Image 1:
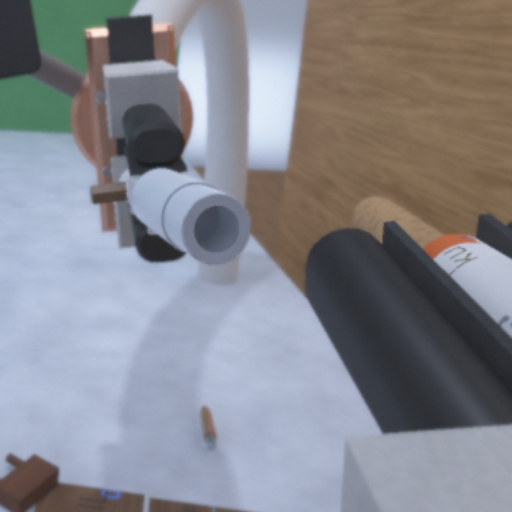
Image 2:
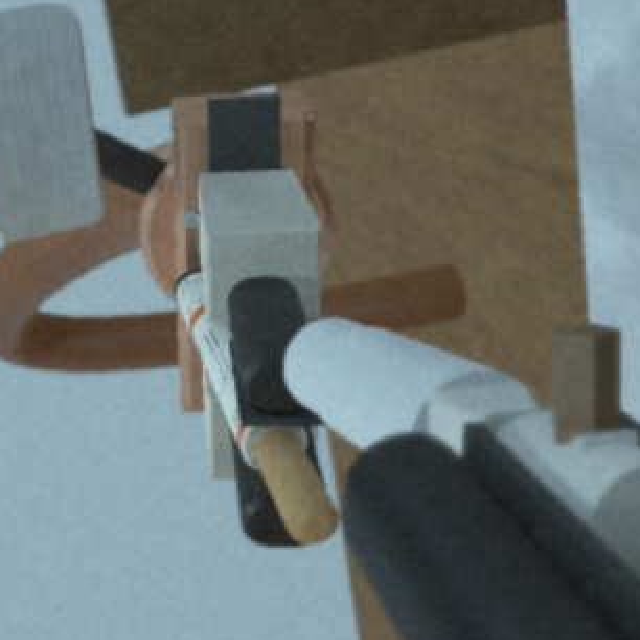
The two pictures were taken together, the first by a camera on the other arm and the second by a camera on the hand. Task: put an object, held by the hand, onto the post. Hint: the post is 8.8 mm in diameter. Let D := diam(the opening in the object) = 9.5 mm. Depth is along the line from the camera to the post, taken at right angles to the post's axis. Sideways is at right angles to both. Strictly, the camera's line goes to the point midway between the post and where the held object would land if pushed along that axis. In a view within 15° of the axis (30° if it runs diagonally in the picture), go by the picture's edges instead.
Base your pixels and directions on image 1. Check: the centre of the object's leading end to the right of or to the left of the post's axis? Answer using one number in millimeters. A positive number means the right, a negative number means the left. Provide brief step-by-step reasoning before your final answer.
Leading end at (216, 229), post at (370, 215)
Gap along the axis ≈ 1.7 mm
Pushed straight on, it lands at (218, 232)
Its miss has a component of 151.0 px to the left
Scale that way ≈ 5.08 px/mm
Offset = 151.0 / 5.08 = 29.7 mm
=> -29.7

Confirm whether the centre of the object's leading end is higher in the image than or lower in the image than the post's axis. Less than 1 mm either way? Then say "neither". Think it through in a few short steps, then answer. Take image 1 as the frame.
Leading end at (216, 229), post at (370, 215)
Gap along the axis ≈ 1.7 mm
Pushed straight on, it lands at (218, 232)
Its miss has a component of 16.7 px toward the bottom of the picture
Scale that way ≈ 4.89 px/mm
Offset = 16.7 / 4.89 = 3.4 mm
=> lower

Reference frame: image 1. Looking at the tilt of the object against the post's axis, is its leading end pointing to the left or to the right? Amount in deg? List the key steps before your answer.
Leading end at (216, 229)
50 mm back along its center line: (153, 194)
If it were straight, that would be at (186, 171)
The difference has a component of 32.6 px to the left
At about 3.62 px/mm, that's 32.6 / 3.62 = 9.0 mm
Its back end leans asin(9.0 / 50) = 10° that way, so its leading end points to the right
=> right, 10°

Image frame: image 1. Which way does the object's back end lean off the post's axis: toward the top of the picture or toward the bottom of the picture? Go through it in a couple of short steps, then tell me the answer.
Leading end at (216, 229)
50 mm back along its center line: (153, 194)
If it were straight, that would be at (186, 171)
The difference has a component of 21.7 px toward the bottom of the picture
At about 3.52 px/mm, that's 21.7 / 3.52 = 6.2 mm
Its back end leans asin(6.2 / 50) = 7° that way, so its leading end points toward the top of the picture
=> down

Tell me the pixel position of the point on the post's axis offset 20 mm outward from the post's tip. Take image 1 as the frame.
(334, 189)

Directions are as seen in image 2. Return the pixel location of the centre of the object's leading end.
(329, 364)

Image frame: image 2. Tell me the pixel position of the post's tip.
(316, 528)

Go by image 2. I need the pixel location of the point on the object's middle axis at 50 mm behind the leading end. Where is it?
(517, 460)

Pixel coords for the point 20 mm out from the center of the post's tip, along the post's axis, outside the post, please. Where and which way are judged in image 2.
(353, 602)

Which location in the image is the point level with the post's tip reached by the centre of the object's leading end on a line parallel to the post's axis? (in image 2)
(326, 360)
